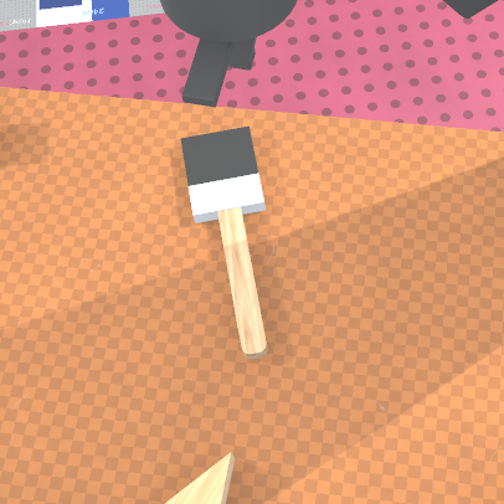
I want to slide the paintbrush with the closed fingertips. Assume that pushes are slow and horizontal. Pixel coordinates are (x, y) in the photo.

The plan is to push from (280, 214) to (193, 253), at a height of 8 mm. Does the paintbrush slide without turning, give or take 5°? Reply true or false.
false
